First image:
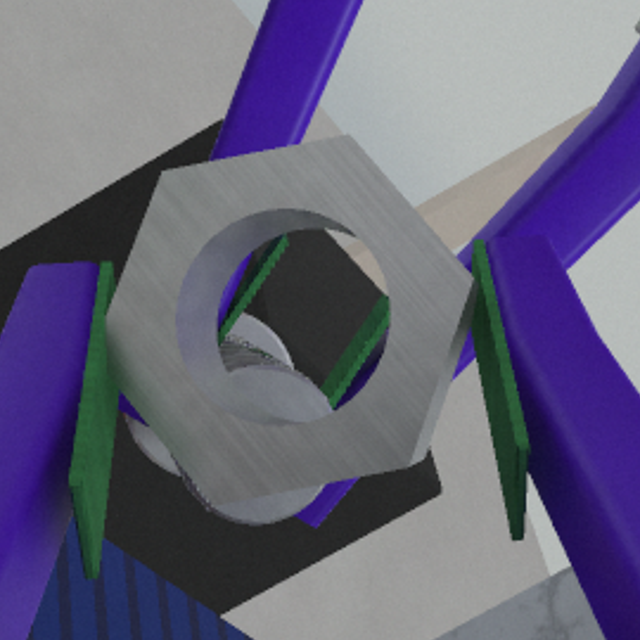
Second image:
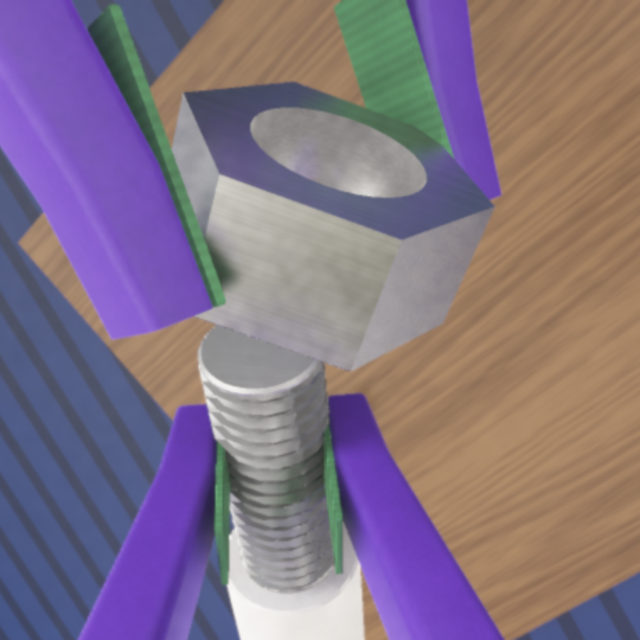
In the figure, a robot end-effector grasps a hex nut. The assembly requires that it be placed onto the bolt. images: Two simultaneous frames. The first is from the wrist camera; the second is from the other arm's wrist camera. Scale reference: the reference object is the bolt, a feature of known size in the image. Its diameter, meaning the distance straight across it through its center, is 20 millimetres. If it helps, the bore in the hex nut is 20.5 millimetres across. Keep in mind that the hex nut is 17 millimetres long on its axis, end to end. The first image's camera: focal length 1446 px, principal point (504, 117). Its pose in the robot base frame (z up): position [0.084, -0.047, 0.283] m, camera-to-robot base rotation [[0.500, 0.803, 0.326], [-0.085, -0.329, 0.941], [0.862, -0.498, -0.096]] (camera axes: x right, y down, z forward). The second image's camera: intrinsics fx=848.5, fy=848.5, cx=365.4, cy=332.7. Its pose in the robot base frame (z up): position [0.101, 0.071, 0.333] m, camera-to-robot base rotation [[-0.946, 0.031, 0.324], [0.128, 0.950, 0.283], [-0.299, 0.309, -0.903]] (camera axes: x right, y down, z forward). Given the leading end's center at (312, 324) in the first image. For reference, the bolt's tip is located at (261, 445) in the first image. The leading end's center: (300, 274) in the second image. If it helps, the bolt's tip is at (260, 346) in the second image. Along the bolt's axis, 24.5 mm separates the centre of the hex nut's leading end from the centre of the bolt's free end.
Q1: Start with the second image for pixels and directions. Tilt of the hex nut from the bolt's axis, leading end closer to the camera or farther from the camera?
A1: Closer

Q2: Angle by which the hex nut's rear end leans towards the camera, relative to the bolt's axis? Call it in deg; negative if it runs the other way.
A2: -4.2

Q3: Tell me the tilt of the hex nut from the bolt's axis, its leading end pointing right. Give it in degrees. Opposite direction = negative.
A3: -20.1

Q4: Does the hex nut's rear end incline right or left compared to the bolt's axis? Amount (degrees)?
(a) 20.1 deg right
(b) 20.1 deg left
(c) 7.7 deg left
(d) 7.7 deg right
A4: a

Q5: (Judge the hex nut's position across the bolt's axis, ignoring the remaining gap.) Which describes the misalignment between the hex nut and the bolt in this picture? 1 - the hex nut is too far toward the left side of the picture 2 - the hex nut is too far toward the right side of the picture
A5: 2

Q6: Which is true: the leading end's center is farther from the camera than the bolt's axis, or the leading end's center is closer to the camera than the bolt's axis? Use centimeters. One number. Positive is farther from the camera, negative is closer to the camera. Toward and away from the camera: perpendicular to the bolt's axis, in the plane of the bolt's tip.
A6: -1.5

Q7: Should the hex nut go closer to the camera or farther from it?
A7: Farther

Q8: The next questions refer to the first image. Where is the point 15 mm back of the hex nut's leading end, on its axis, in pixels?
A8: (286, 316)

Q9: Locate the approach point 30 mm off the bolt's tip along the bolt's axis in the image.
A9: (302, 488)

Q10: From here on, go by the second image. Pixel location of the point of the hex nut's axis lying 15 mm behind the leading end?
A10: (335, 165)

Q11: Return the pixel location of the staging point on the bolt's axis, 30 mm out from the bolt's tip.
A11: (234, 178)

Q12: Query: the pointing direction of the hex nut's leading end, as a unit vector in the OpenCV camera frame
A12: [-0.30, 0.78, 0.54]

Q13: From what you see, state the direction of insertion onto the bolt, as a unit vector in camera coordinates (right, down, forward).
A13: [0.03, 0.74, 0.67]

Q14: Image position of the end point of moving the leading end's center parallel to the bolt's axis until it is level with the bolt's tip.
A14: (314, 410)

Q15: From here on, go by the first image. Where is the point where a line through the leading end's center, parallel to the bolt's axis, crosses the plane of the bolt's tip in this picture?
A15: (277, 310)
